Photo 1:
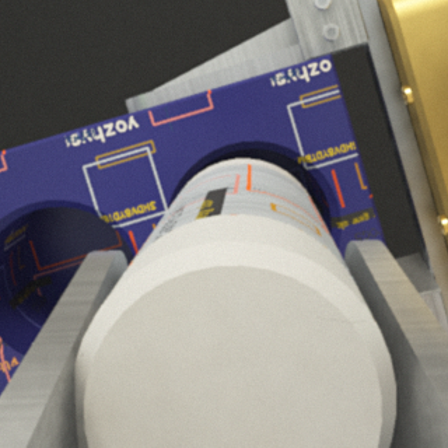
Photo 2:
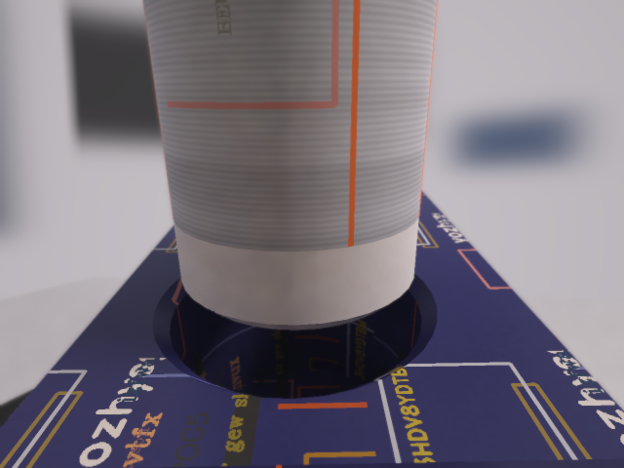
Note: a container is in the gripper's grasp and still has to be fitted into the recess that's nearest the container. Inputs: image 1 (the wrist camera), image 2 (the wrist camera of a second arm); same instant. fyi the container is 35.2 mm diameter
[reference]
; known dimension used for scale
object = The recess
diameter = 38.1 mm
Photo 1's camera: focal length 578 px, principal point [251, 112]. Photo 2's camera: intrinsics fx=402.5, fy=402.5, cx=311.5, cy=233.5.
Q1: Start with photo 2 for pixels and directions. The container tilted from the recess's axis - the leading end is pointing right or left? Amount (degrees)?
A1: 0°
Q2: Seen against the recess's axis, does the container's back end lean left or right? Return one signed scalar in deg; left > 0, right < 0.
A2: 0
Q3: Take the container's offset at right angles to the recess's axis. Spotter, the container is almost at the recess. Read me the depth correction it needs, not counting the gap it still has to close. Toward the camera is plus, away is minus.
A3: +2.3 mm
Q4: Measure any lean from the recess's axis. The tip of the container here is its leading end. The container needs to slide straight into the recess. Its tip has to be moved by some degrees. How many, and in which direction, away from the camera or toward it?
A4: 2 degrees, away from the camera.
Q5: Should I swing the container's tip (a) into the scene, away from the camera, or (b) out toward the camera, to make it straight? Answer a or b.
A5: a
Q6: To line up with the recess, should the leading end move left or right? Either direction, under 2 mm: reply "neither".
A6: neither
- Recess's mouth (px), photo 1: [253, 228]
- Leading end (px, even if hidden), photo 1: [244, 232]
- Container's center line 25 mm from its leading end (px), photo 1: [241, 265]
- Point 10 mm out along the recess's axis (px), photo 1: [255, 239]
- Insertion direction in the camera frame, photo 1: [-0.04, -0.04, 1.00]
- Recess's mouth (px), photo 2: [296, 295]
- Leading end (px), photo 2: [299, 273]
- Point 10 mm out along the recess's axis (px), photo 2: [294, 236]
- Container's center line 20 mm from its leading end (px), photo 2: [295, 145]
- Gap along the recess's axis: 2.6 mm
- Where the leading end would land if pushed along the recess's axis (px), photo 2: [299, 287]
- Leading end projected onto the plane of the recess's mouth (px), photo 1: [243, 229]
